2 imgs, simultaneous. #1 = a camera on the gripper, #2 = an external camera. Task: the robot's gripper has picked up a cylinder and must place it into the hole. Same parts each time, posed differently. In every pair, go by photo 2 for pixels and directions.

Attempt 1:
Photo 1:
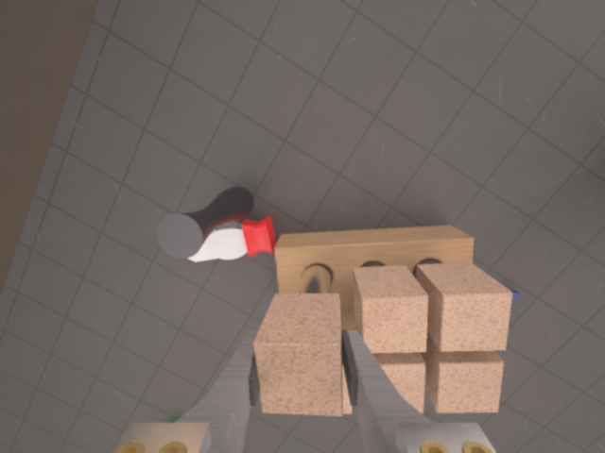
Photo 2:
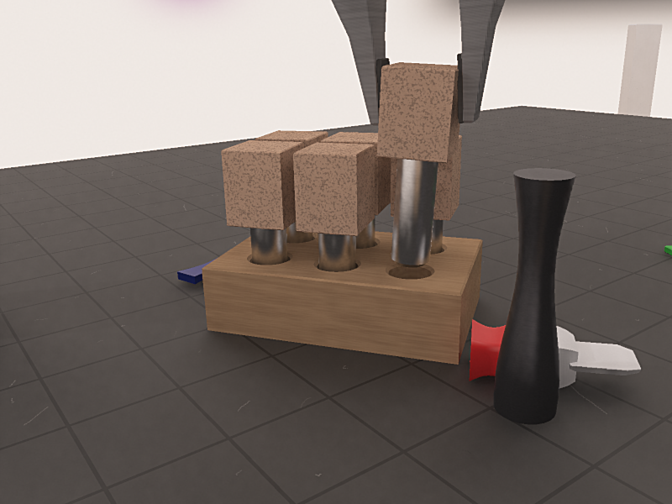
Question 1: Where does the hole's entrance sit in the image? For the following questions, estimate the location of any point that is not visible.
(409, 270)
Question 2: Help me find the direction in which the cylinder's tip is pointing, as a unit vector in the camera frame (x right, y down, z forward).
[-0.03, 0.94, 0.35]

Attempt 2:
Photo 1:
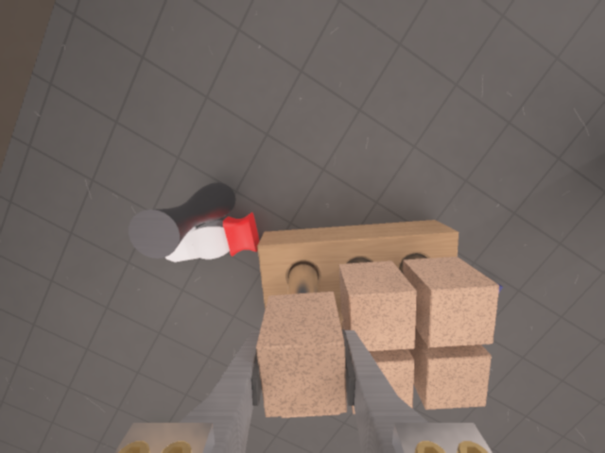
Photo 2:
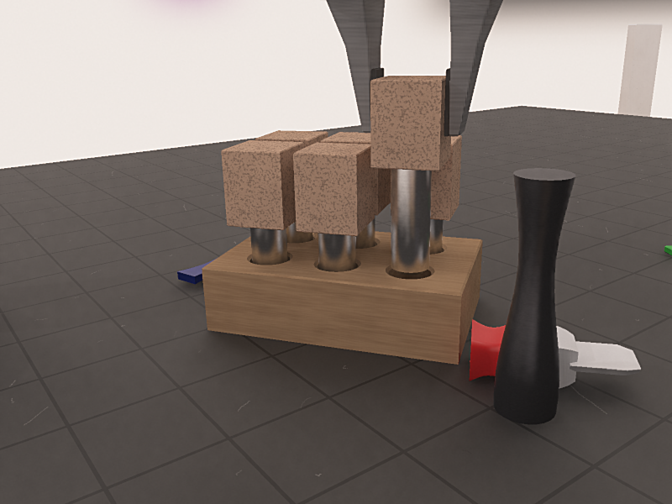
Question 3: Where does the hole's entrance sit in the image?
(409, 270)
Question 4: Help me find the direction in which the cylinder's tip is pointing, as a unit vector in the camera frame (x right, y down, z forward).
[0.02, 0.95, 0.32]

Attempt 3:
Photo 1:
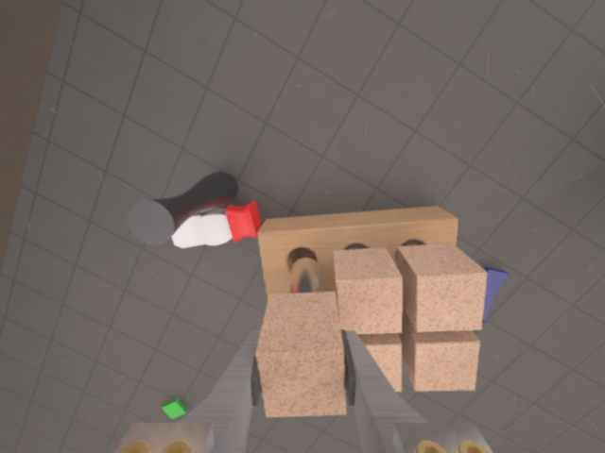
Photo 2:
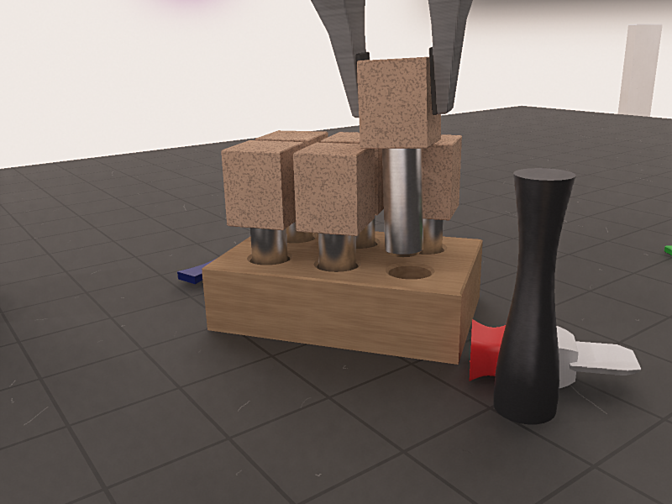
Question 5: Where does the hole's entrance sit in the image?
(409, 270)
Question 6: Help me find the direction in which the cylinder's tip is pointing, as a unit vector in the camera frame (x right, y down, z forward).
[0.05, 0.96, 0.28]
